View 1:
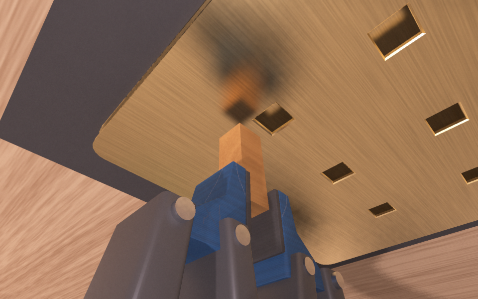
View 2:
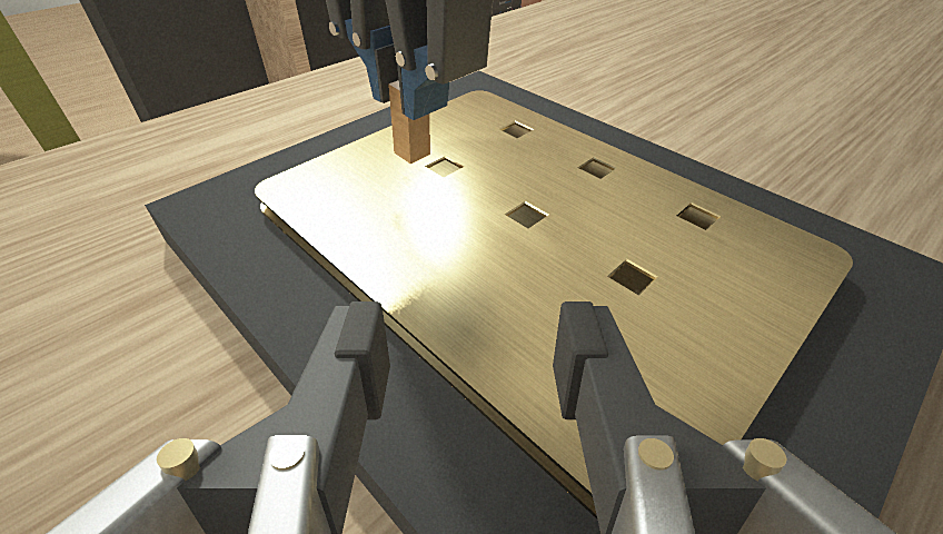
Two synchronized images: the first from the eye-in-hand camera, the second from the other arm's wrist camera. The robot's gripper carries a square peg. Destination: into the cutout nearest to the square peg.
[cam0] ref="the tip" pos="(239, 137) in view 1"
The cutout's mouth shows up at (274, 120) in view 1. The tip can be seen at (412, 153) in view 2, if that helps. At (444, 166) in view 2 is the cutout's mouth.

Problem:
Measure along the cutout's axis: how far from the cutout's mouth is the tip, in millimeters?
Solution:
7.5 mm
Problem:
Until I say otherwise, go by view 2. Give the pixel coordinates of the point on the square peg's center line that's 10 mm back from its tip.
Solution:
(411, 132)
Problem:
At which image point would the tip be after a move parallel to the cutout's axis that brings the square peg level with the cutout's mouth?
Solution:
(413, 169)
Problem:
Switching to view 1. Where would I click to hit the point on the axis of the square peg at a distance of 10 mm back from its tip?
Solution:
(240, 158)
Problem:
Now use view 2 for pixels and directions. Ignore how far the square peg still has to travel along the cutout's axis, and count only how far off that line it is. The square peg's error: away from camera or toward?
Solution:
Toward the camera.
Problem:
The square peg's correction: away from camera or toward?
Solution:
Away from the camera.
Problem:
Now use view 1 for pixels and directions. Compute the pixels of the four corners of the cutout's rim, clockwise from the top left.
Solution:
(253, 120), (275, 103), (294, 120), (272, 135)
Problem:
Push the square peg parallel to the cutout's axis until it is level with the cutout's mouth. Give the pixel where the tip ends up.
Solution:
(239, 124)
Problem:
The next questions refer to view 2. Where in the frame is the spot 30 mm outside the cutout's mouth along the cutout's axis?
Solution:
(441, 100)
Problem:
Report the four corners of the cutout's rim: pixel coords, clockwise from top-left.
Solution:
(426, 166), (445, 156), (462, 166), (443, 176)
